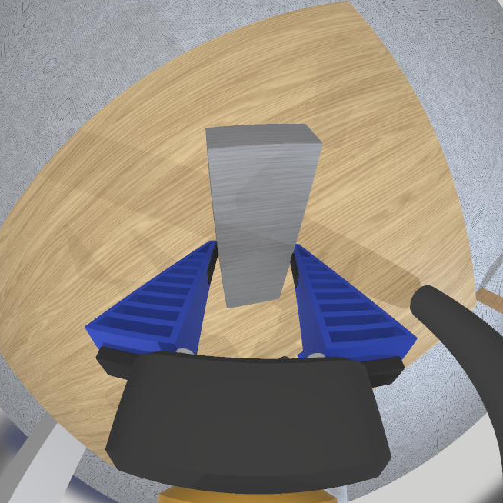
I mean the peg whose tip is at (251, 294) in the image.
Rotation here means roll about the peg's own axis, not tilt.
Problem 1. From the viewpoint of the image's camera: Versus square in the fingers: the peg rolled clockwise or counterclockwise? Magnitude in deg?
counterclockwise, 14 deg
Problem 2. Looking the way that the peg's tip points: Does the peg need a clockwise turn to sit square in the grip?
yes
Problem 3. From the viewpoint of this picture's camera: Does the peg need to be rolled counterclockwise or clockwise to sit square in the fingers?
clockwise
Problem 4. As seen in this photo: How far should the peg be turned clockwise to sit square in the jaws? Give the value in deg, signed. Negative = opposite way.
14
